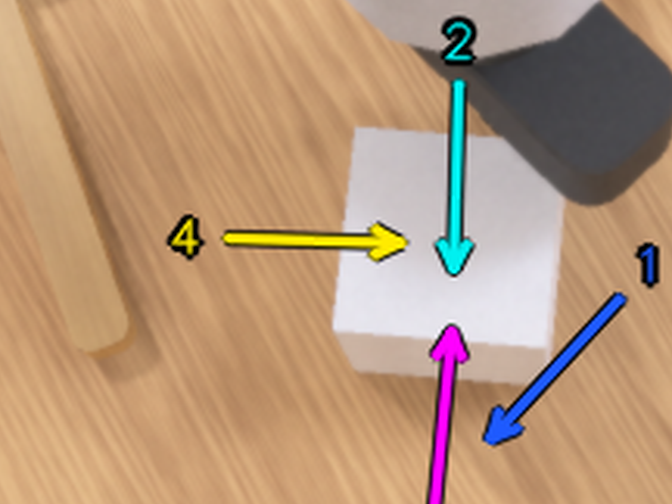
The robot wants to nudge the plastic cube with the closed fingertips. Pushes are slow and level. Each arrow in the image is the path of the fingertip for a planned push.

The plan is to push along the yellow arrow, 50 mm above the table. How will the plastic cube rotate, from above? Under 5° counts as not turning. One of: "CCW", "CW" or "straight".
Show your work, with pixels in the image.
The push goes from (227, 238) to (400, 243).
In the image, it goes mostly right.
The center of mass is at (455, 261). Projected to the push's height, it's at (450, 243).
The push's line passes through the center of mass.
Pushing right, through the center of mass, slides it with almost no turn.
Answer: straight
